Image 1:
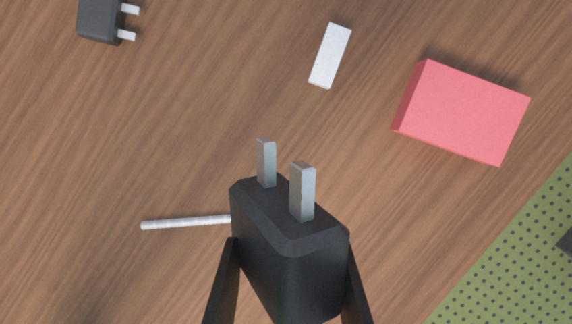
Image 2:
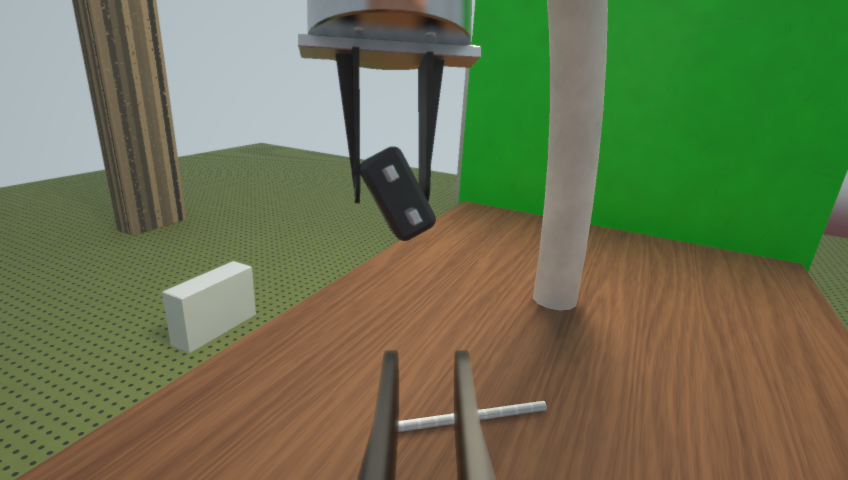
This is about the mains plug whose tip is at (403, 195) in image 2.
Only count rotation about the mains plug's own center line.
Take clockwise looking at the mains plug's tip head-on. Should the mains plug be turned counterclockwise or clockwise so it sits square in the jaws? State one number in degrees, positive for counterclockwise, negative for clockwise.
-29
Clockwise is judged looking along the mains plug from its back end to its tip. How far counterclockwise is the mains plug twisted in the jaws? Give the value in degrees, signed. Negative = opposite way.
-29
